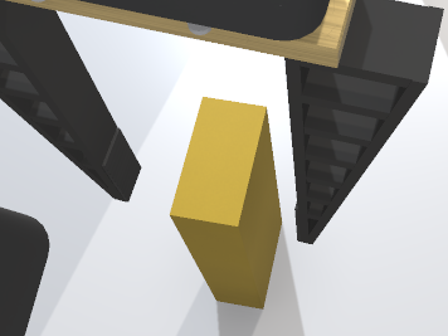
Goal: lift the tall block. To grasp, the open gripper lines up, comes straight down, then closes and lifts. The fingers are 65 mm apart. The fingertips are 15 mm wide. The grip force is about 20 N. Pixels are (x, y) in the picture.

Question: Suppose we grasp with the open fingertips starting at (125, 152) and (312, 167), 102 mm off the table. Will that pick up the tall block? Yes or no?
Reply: Yes
